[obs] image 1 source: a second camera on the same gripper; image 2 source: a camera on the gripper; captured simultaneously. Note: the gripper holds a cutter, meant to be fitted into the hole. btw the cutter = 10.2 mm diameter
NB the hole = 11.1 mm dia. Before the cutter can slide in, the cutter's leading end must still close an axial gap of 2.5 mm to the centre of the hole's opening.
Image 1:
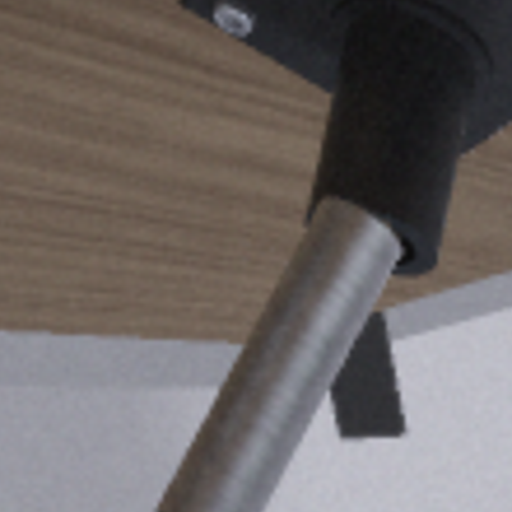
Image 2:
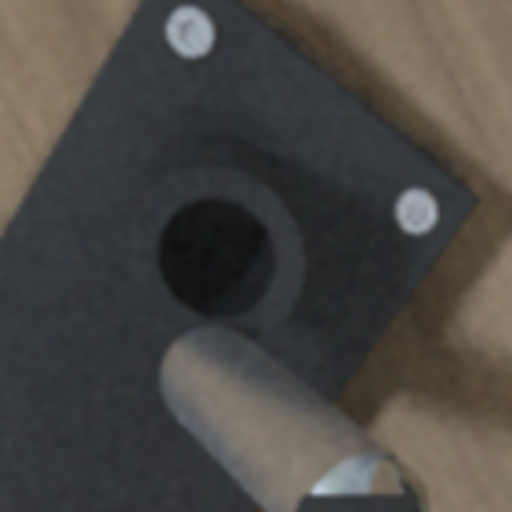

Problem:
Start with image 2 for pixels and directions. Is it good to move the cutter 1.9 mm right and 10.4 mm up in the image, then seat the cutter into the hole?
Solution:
Not yet. Swing the cutter's rear end 16° left, pivoting on its leading end. Then make that move, and guide it straight in.
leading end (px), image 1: (365, 220)
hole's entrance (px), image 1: (372, 242)
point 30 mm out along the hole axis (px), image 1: (322, 475)
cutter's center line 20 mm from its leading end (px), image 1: (284, 372)
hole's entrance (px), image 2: (217, 259)
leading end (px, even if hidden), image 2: (209, 375)
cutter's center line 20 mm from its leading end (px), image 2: (276, 436)
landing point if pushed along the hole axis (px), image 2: (209, 368)
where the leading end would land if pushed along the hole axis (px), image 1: (370, 199)
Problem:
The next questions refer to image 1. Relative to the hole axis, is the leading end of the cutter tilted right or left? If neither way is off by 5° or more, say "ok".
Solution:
right
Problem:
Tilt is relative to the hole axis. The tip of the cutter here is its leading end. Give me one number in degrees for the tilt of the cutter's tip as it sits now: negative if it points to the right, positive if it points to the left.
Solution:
-15°
